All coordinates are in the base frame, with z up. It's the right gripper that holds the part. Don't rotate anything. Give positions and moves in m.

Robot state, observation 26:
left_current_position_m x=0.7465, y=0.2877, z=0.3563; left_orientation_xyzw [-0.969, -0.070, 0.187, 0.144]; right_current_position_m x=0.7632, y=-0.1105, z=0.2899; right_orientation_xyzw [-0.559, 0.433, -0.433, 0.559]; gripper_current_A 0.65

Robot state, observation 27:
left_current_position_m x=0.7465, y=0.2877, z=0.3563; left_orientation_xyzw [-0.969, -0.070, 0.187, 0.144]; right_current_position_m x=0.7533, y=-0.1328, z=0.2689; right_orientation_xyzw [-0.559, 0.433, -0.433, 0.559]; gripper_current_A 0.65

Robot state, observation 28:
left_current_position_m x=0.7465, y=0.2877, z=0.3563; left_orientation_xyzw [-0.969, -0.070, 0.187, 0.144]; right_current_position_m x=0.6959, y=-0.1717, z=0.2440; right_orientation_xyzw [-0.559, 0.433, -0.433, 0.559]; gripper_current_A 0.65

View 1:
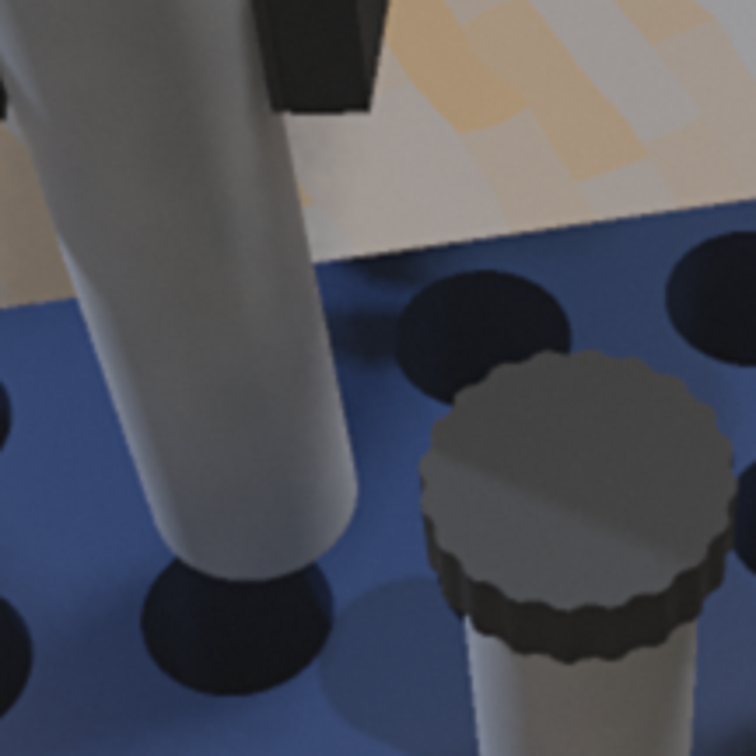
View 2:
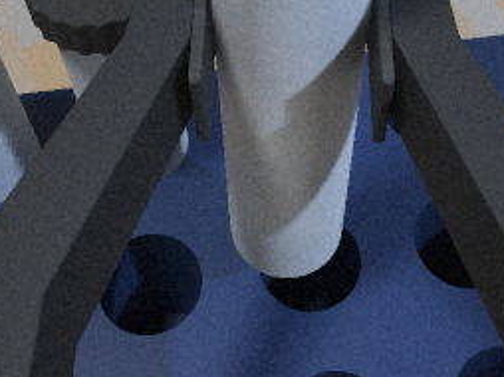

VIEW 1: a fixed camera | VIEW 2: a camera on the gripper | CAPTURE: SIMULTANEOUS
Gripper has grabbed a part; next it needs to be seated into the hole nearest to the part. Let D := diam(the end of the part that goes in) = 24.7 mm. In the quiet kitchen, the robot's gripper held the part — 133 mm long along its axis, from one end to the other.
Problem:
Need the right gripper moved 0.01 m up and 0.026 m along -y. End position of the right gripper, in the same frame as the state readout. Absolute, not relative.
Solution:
x=0.6959, y=-0.1977, z=0.2540
